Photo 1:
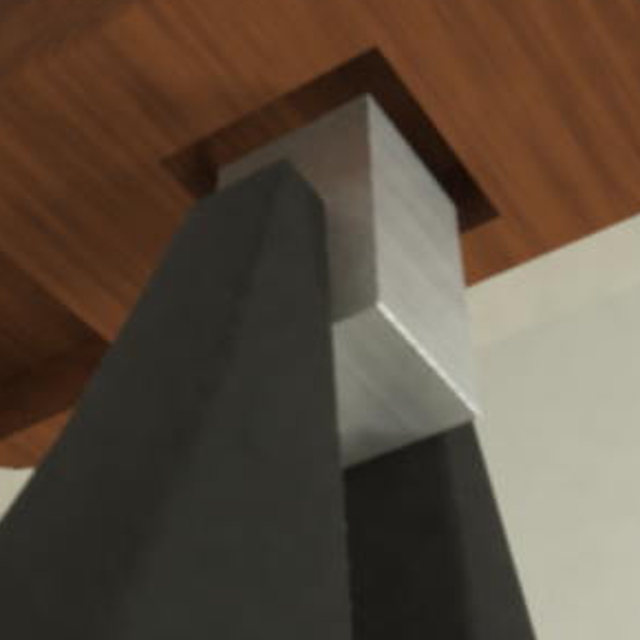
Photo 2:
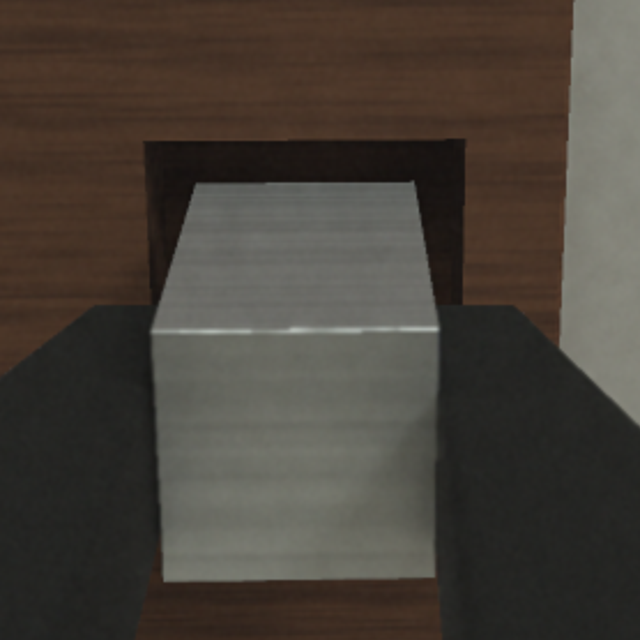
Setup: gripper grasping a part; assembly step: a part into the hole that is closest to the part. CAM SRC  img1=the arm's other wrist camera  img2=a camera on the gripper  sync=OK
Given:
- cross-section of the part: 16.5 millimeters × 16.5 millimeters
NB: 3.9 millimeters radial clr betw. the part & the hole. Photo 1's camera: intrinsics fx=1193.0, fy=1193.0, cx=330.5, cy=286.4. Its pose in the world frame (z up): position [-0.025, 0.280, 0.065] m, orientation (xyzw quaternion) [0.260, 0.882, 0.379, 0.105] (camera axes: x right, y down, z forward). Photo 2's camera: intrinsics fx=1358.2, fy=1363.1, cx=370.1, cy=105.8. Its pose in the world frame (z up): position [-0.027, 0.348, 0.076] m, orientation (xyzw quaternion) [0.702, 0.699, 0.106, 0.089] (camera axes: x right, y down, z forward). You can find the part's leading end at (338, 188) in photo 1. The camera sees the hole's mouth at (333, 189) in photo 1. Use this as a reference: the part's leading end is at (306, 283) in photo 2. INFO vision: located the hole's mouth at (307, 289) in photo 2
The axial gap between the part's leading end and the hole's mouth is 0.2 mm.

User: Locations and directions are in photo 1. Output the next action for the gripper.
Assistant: It's lined up and straight, so push it straight in.
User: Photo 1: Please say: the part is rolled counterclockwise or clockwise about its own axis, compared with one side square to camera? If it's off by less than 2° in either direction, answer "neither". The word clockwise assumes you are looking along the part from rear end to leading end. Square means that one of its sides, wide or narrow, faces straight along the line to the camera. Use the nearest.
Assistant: counterclockwise
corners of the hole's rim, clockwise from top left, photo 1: (157, 161), (376, 44), (502, 216), (299, 306)
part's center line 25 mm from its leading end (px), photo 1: (343, 390)
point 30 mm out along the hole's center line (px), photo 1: (339, 441)
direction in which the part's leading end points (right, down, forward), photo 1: [-0.01, -0.72, 0.69]
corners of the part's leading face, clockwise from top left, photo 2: (195, 183), (414, 181), (412, 379), (203, 382)
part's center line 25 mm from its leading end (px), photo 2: (297, 451)
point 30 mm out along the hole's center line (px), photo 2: (296, 505)
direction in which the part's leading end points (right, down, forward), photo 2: [-0.02, -0.27, 0.96]
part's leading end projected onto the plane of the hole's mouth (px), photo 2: (306, 283)
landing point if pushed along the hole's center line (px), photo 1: (338, 187)
